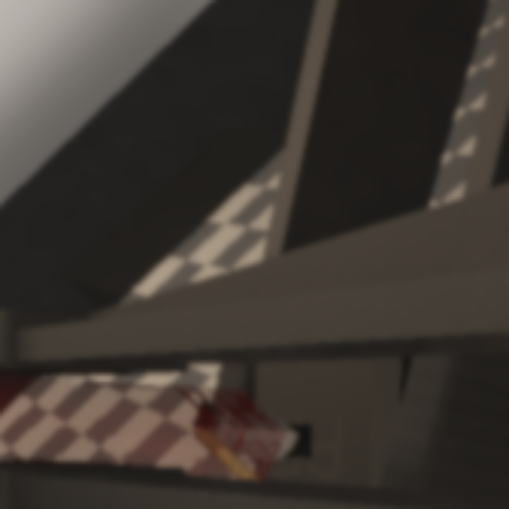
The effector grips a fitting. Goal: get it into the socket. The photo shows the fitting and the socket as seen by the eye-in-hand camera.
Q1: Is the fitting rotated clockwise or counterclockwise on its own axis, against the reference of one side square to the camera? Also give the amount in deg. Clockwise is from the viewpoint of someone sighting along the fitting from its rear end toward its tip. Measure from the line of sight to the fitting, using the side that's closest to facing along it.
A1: Unclear from this view: probably between 46° clockwise and 15° clockwise. I'd look again from closer, or from another side.
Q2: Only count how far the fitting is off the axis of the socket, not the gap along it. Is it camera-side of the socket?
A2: Yes.
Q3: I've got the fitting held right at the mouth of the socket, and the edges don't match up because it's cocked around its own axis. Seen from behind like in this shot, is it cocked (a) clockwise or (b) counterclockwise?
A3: a
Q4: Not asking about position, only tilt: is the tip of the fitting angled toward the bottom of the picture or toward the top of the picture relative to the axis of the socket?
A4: Down
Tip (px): [290, 437]
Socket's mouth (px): [299, 441]
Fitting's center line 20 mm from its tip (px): [137, 426]
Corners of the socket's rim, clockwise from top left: [287, 424], [312, 424], [311, 458], [286, 457]
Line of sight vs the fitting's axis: 50°
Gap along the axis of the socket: 6 mm
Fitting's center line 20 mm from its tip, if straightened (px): [139, 432]
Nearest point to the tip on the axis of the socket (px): [253, 439]
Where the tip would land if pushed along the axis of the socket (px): [337, 439]
